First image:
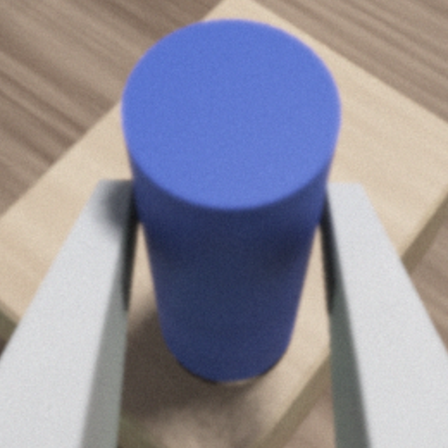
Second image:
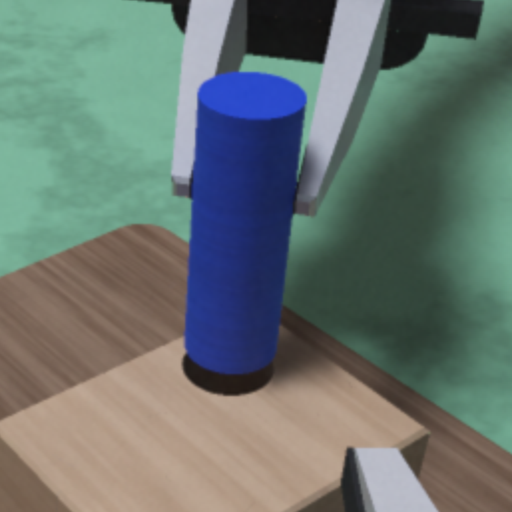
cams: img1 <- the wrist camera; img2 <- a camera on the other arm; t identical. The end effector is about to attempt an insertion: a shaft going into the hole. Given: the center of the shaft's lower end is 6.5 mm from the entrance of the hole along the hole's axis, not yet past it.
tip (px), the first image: (227,312)
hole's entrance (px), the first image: (228,318)
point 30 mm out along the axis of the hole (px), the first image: (229,258)
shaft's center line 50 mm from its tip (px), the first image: (229,190)
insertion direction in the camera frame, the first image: [0.00, 0.52, 0.85]
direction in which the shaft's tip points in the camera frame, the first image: [0.00, 0.52, 0.85]
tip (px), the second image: (230,344)
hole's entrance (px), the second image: (227,365)
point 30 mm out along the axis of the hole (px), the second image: (235,272)
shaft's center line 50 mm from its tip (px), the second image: (244,177)
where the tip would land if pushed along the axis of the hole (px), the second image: (228,363)
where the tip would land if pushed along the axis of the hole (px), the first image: (227,323)
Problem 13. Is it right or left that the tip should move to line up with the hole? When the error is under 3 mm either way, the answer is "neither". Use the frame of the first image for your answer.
neither
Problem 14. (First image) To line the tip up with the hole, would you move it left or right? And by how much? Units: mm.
right, 0.1 mm
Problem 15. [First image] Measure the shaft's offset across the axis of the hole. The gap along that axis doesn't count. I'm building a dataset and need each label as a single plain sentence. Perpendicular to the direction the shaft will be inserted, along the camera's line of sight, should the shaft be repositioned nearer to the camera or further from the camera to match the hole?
It should be repositioned further from the camera.
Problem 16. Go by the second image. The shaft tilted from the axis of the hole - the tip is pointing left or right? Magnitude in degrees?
0°
